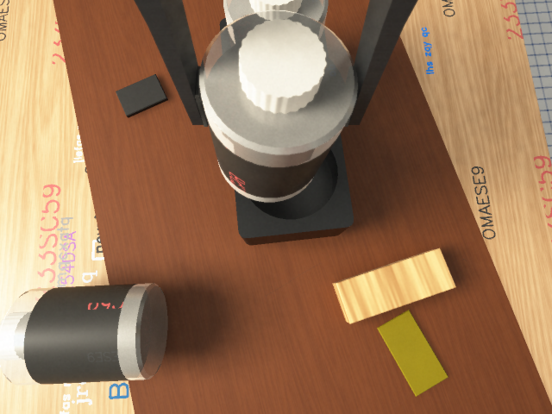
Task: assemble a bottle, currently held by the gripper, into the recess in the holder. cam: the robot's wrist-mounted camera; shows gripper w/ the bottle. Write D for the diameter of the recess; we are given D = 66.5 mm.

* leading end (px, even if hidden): (268, 153)
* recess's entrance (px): (289, 172)
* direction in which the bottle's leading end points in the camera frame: [-0.07, 0.20, 0.98]
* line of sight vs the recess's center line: 17°
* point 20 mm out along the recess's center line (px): (290, 162)
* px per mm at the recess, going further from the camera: 1.4
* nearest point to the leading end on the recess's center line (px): (291, 156)
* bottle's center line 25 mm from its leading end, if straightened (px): (267, 137)
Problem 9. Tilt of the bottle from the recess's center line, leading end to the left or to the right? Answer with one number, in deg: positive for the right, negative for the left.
-4
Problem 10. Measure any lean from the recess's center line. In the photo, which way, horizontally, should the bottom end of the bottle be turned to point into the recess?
Right
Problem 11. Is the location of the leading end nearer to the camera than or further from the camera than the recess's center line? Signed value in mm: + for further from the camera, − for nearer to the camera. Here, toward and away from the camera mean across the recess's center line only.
1.1
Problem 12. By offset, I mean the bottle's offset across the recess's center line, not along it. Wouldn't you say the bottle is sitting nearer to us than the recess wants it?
No
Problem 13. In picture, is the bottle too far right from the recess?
No
